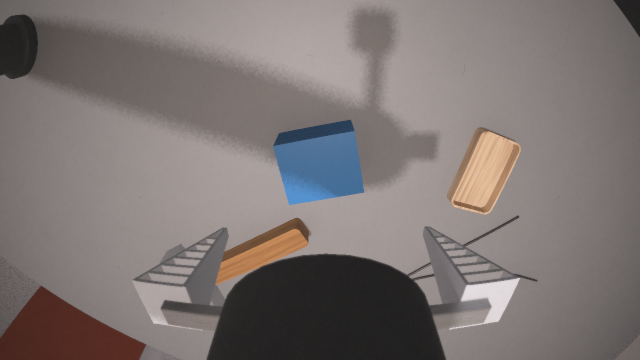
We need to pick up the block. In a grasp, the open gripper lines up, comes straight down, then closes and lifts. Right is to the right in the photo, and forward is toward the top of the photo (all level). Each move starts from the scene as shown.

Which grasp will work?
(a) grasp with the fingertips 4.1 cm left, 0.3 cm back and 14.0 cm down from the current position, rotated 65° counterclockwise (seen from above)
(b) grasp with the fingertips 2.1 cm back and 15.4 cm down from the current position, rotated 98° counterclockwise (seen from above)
(b)

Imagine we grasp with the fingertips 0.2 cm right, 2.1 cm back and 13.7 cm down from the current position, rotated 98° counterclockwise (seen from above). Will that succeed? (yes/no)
yes

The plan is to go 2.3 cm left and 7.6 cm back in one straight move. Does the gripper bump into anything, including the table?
No

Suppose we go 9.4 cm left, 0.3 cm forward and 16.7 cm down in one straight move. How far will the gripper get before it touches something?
About 15.1 cm

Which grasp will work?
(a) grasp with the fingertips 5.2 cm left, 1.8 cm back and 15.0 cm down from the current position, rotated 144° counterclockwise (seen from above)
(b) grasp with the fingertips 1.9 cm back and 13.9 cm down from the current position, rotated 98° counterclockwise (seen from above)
(b)

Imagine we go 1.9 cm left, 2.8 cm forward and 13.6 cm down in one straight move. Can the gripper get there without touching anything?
Yes

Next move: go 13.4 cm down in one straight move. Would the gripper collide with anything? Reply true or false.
false
